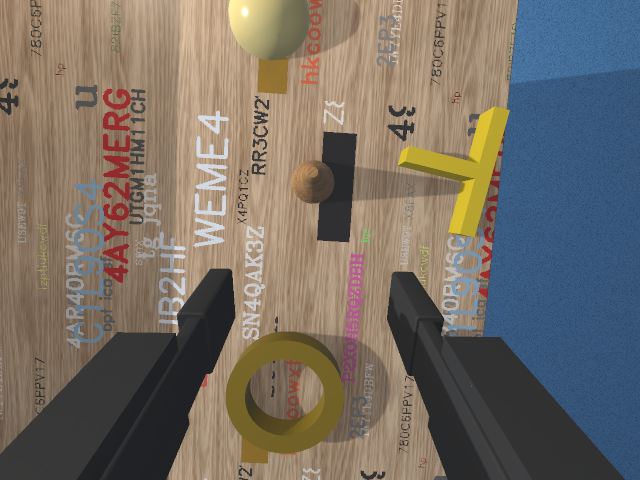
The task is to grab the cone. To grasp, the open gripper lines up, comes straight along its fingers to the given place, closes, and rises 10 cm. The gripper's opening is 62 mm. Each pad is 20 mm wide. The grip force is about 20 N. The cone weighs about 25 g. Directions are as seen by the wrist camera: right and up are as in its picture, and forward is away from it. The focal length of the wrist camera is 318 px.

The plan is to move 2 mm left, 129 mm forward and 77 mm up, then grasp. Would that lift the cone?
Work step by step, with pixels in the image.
Open fingertips: (274, 170) and (351, 172)
Their height above the table: 53 mm
Way in: clear.
The fingers overlap it by 22 mm from their tips.
Width at the pads: 17 mm
Once gripped, the pads press on it about 15° from head-on.
Weight: about 25 g
Center of mass: (312, 179)
The pads can hold that.
Answer: Yes.
